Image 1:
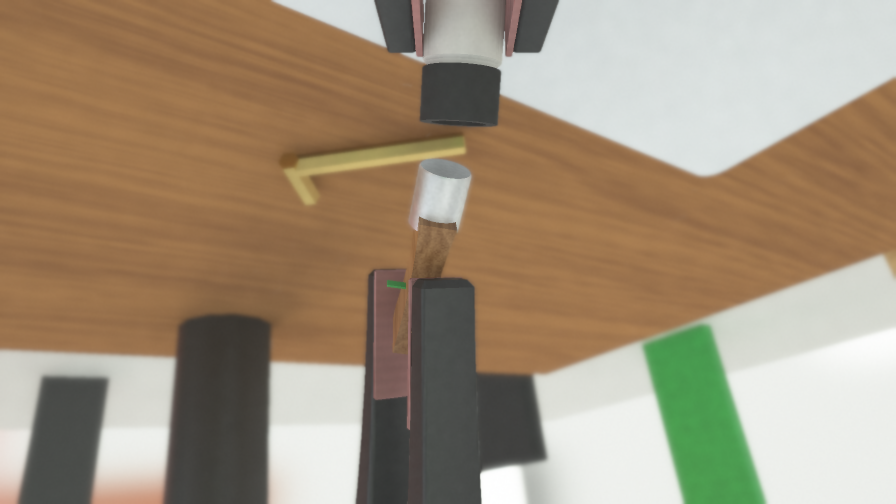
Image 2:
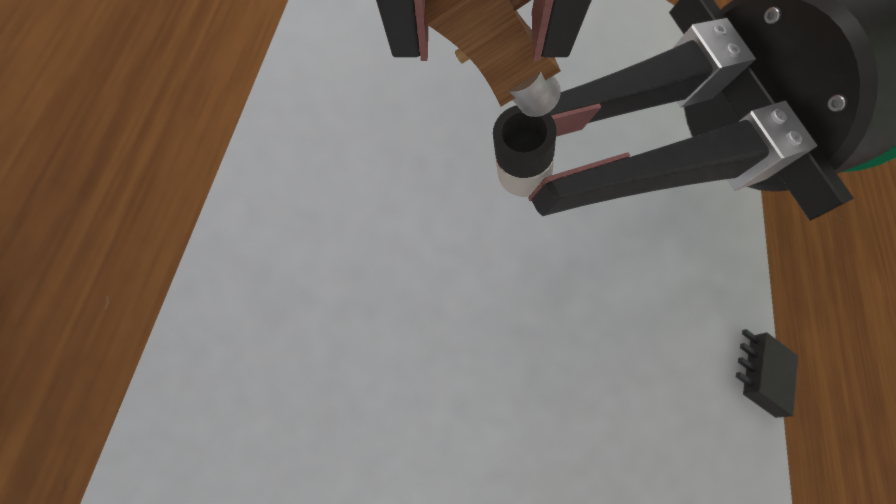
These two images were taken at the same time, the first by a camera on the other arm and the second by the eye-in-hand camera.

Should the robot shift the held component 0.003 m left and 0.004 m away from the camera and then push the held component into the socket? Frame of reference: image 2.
No. That move goes the wrong way. Swing the held component's rear end 22° right, pivoting on its leading end. Shift the held component 0.003 m left and 0.004 m towards the camera. Then push it straight in.

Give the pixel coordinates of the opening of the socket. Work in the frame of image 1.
(458, 123)

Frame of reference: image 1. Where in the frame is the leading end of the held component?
(445, 168)

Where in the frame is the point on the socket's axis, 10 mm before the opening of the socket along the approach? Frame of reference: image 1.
(455, 176)

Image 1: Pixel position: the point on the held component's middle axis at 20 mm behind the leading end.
(425, 260)

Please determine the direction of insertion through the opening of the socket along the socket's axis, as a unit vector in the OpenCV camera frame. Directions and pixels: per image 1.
[0.06, -0.99, -0.15]

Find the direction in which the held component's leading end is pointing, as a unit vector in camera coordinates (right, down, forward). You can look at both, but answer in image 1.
[0.21, -0.86, -0.47]

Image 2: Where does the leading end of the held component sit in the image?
(539, 97)

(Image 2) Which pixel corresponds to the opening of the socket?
(524, 131)

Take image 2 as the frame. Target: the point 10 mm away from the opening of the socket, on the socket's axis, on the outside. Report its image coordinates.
(523, 109)

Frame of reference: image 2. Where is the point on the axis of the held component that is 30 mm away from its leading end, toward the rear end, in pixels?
(479, 16)

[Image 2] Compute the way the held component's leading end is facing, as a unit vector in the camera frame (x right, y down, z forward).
[0.49, 0.25, 0.83]

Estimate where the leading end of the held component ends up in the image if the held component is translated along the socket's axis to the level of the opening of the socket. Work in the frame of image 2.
(539, 116)

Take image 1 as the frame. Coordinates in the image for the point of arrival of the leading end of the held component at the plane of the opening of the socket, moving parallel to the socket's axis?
(448, 120)

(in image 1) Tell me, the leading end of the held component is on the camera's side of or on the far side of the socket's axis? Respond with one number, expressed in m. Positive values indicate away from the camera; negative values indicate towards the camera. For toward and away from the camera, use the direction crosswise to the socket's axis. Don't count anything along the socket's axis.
-0.005
